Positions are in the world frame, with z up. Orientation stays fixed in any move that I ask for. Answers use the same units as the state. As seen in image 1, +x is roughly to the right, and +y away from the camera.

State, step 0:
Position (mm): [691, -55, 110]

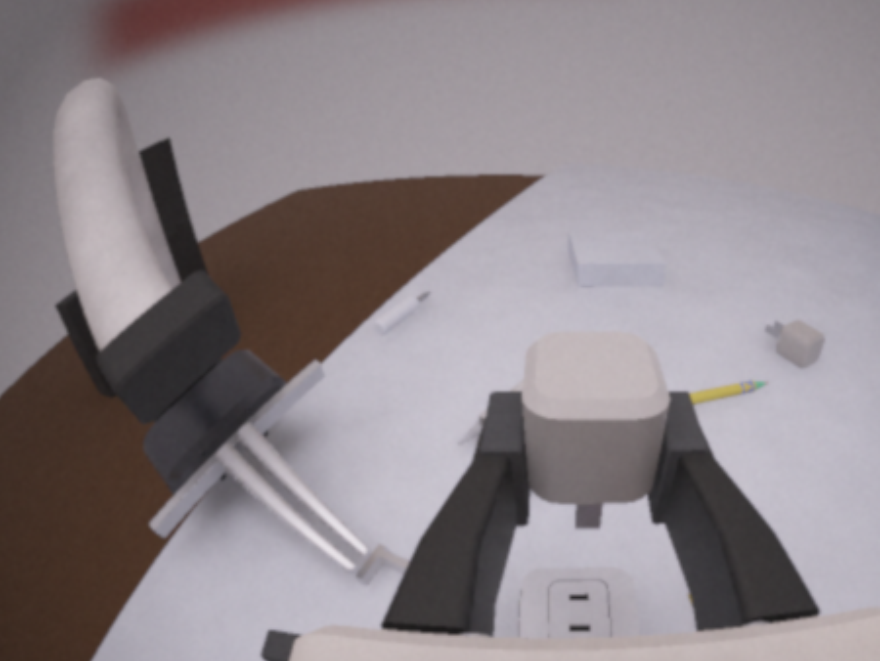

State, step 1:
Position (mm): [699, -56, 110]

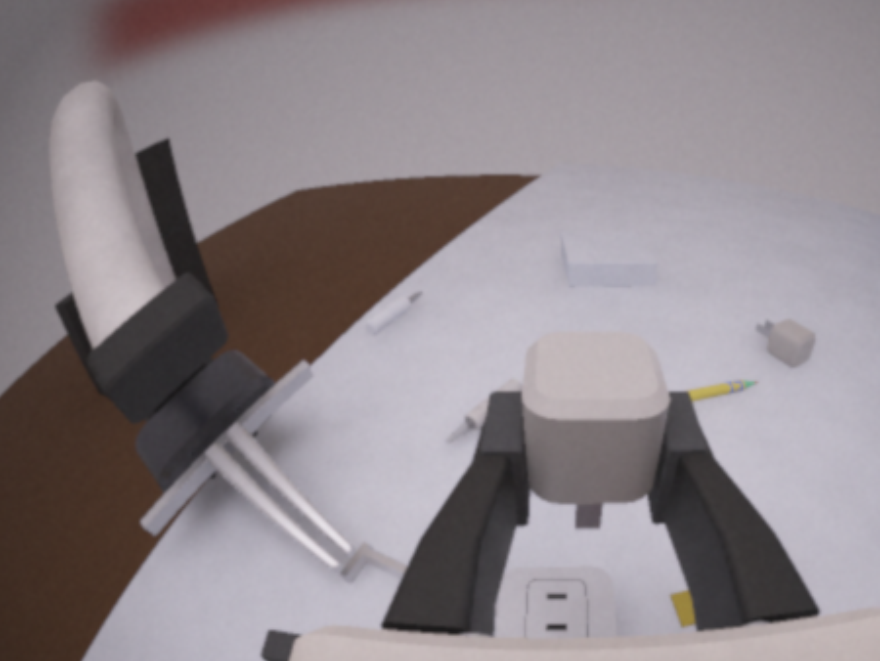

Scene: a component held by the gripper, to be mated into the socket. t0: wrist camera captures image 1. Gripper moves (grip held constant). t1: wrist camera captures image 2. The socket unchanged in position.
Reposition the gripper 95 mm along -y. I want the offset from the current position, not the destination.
[0, -95, 0]
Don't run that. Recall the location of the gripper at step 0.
[691, -55, 110]
